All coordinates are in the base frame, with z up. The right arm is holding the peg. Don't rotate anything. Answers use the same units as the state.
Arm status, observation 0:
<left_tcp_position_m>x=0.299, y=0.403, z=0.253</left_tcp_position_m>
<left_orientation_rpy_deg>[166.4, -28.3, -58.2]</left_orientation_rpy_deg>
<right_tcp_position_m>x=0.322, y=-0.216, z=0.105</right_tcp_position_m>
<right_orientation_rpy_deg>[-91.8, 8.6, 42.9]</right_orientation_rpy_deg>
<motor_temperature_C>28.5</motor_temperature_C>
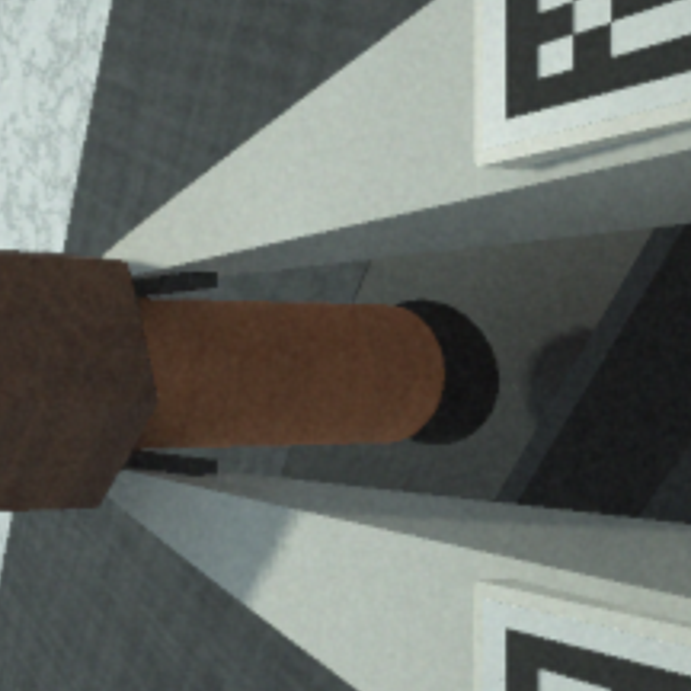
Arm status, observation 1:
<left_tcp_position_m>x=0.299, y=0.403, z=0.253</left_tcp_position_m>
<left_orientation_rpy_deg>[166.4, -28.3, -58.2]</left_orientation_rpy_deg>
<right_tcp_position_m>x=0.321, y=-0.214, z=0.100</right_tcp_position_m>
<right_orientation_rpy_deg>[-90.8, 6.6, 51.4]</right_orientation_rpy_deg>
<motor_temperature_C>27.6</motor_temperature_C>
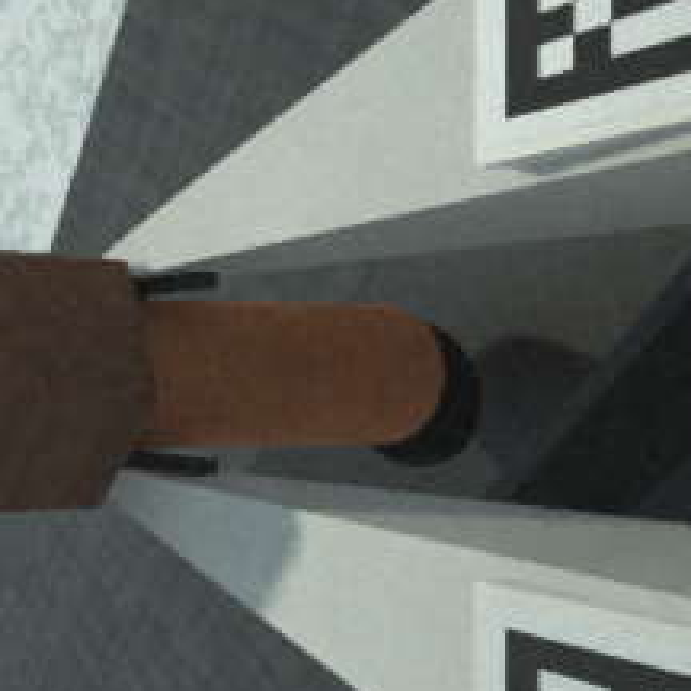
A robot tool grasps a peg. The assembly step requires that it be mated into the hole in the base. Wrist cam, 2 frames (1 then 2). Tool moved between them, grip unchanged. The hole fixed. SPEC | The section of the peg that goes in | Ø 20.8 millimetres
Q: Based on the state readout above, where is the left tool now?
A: x=0.299, y=0.403, z=0.253

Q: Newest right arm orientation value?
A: [-90.8, 6.6, 51.4]

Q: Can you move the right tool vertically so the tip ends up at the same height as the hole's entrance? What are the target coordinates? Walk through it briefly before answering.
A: Now at x=0.321, y=-0.214, z=0.100
Move by x=0.000, y=0.000, z=-0.013
x: 0.321 + 0.000 = 0.321
y: -0.214 + 0.000 = -0.214
z: 0.100 - 0.013 = 0.087
Final answer: x=0.321, y=-0.214, z=0.087
